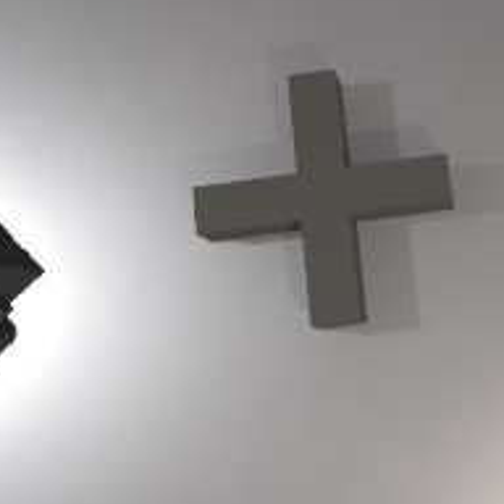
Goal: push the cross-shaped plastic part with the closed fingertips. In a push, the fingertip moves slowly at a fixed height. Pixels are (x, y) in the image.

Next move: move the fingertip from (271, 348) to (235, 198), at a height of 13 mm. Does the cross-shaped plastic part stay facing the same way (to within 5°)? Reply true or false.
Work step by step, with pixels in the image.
In the image, it goes mostly up.
The center of mass is at (327, 198).
The push's line passes left of the center of mass.
Pushing up, left of the center of mass, turns it clockwise.
Answer: false
